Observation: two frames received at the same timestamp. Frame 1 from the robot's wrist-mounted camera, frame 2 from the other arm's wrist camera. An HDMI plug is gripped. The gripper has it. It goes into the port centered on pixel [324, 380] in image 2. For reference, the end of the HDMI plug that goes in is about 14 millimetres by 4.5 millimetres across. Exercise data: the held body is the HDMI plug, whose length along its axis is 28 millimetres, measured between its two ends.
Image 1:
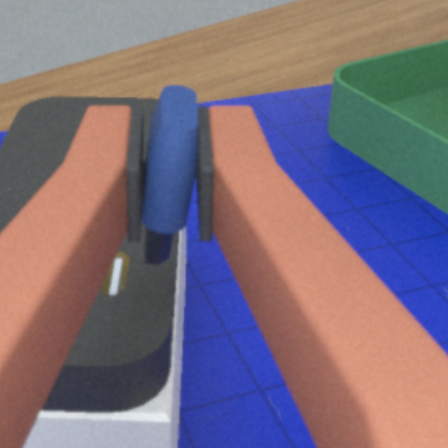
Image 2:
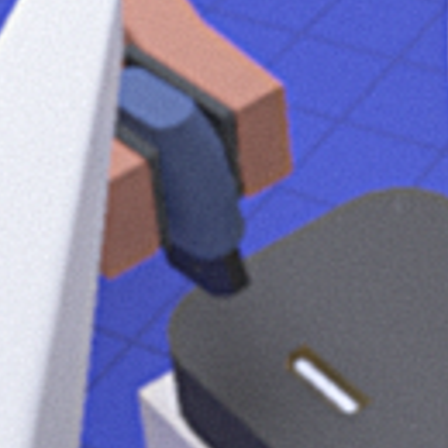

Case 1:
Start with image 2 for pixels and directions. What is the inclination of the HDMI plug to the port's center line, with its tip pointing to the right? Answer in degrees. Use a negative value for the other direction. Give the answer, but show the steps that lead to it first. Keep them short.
Tip at x=204, y=272
20 mm back along its center line: x=164, y=149
If it were straight, that would be at x=187, y=141
The difference has a component of 24.1 px to the left
At about 8.28 px/mm, that's 24.1 / 8.28 = 2.9 mm
Its tail end leans asin(2.9 / 20) = 8° that way, so its tip points to the right
So: 8
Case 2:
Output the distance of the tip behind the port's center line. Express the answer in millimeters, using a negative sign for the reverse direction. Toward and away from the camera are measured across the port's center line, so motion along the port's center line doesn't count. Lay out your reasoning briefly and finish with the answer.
Image 2: tip at x=204, y=272, port at x=324, y=380
Image 1: tip at x=157, y=240, port at x=115, y=272
Let g be the gap along the axis, d the offset away from image 2's camera, and s the offset to the right in image 2
s ≈ -13.6 mm
In image 2 it looks 14.4 mm out along the axis: 0.74 g + 0.67 d + 0.02 s = 14.4
In image 1 it looks 5.3 mm out along the axis: 0.79 g - 0.47 d + 0.39 s = 5.3
Solving: g = 16.0 mm, d = 4.3 mm
So: 4.3
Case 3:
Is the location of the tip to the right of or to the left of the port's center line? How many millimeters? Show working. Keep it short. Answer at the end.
Tip at x=204, y=272, port at x=324, y=380
Gap along the axis ≈ 16.0 mm
Pushed straight in, it lands at x=216, y=371
Its miss has a component of 106.2 px to the left
Scale that way ≈ 7.82 px/mm
Offset = 106.2 / 7.82 = 13.6 mm
So: 13.6 mm left
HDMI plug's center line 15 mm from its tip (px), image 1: x=168, y=172
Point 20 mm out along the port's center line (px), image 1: x=112, y=189
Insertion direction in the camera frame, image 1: [0.00, 0.87, 0.49]
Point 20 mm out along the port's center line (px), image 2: x=312, y=255
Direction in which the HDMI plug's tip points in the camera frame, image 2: [0.22, 0.87, 0.44]
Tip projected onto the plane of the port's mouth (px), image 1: x=157, y=308
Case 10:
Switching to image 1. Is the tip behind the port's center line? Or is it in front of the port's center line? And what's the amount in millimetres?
11.7 mm in front
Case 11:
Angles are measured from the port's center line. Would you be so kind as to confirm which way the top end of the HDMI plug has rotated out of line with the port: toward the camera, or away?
Toward
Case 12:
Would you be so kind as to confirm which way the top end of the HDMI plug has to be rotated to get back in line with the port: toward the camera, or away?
Away
